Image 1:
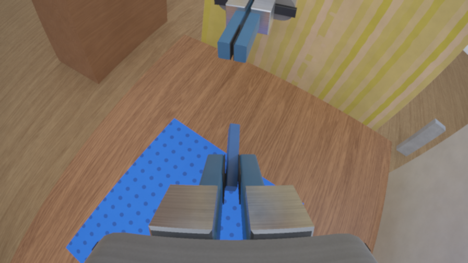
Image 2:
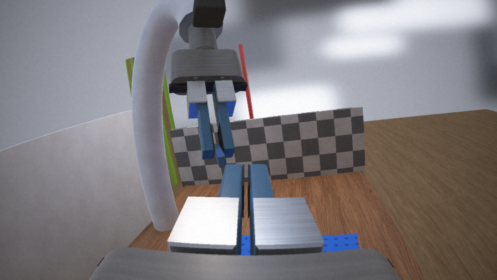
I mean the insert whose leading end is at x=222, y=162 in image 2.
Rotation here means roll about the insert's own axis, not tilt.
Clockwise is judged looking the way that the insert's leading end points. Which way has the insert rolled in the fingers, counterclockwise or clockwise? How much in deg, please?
clockwise, 9°
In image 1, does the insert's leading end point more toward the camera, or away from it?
away
